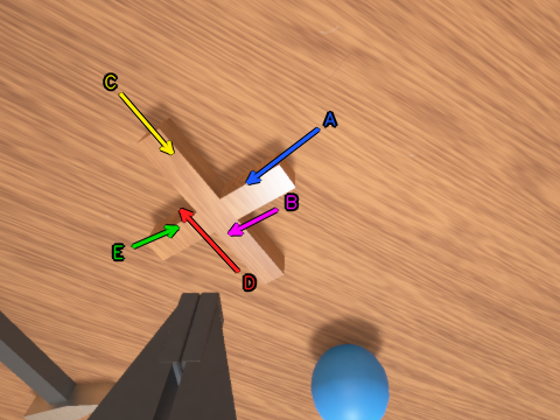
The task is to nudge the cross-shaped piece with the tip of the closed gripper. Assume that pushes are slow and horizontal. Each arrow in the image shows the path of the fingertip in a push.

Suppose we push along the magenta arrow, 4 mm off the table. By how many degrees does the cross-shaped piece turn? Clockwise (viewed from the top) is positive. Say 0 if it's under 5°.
24
